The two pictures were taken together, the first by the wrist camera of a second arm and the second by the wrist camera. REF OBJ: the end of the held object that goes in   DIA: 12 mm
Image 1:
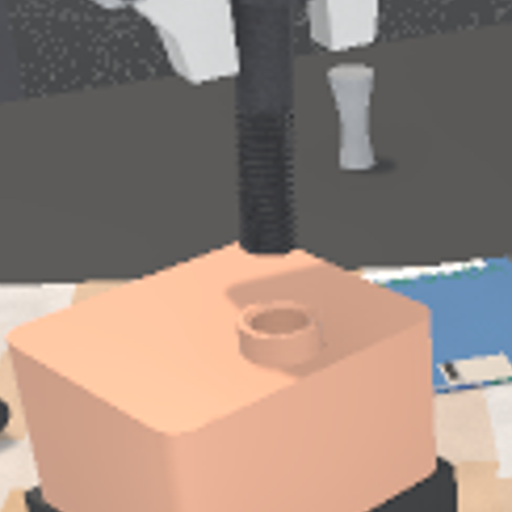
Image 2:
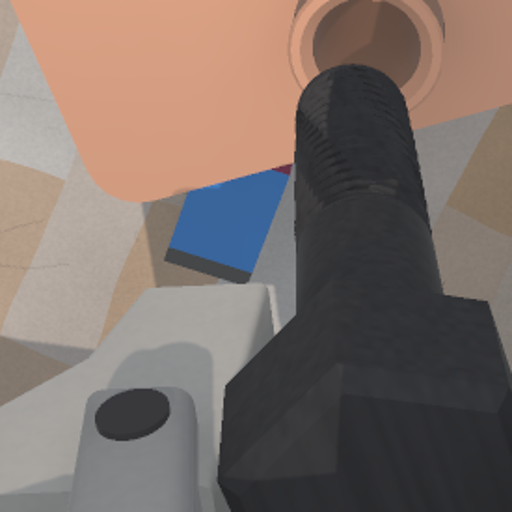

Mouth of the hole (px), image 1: (278, 316)
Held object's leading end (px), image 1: (267, 247)
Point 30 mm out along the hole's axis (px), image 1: (264, 184)
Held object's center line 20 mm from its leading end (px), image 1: (265, 153)
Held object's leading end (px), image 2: (351, 113)
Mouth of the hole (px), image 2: (366, 53)
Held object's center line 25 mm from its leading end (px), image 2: (362, 227)
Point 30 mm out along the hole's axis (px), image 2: (352, 171)
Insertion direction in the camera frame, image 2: [-0.05, -0.39, 0.92]
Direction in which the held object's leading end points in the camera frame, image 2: [-0.15, -0.37, 0.92]
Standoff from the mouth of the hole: 17 mm
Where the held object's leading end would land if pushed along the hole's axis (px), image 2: (359, 54)
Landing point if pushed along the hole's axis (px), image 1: (275, 317)
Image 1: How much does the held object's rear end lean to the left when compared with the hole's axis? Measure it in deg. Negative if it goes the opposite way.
-5
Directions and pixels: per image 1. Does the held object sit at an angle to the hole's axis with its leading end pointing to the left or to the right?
Left
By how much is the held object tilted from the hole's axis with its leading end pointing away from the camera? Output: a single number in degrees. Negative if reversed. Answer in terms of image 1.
-3
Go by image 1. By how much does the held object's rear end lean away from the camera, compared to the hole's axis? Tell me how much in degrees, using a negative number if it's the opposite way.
3
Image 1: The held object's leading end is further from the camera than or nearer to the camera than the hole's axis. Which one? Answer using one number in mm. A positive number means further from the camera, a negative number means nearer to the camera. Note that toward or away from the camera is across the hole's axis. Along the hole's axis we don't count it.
0
